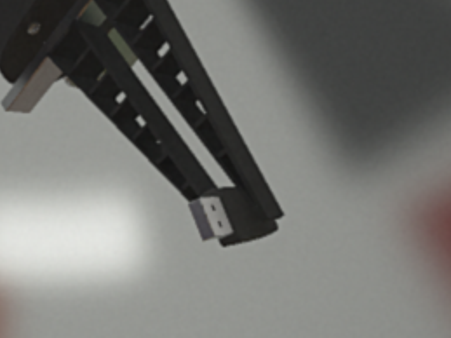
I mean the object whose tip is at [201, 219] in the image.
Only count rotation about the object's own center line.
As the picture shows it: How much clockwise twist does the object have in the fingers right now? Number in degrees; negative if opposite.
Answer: 14
